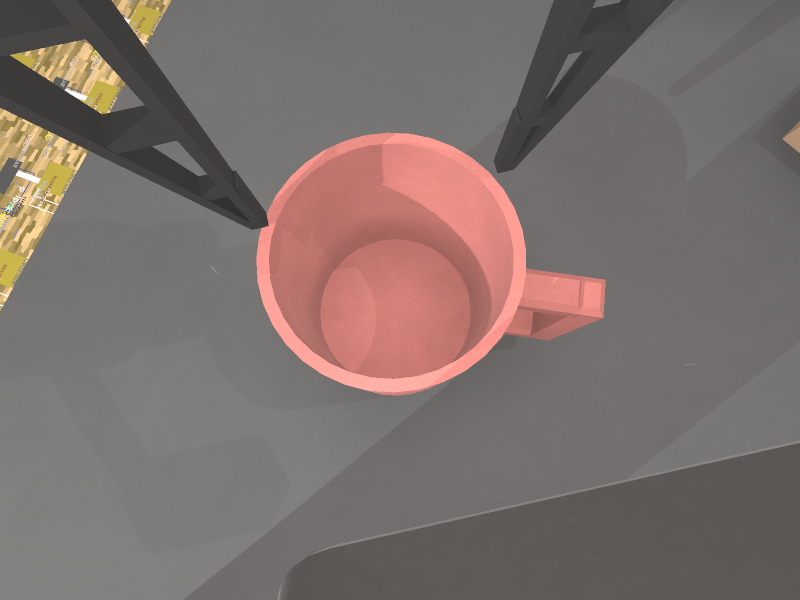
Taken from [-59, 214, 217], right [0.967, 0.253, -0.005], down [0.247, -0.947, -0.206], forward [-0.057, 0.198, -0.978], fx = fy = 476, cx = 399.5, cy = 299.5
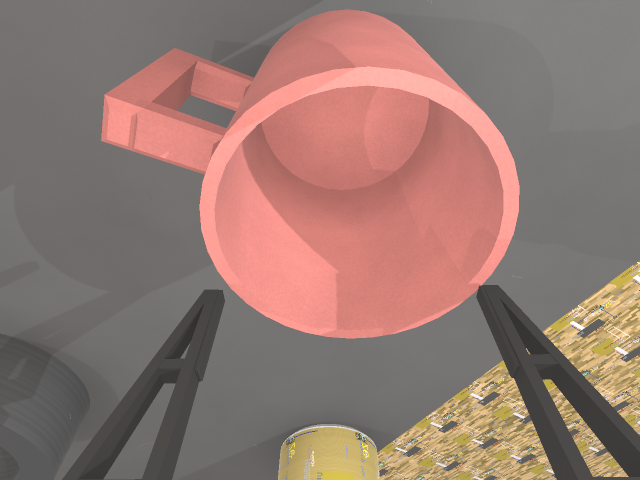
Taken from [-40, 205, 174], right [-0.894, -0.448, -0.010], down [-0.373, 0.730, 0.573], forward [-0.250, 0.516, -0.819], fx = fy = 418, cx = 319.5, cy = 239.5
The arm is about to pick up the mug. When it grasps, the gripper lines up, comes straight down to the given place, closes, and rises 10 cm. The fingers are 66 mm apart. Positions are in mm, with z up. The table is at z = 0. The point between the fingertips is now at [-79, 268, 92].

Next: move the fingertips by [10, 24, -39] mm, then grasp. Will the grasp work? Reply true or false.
false
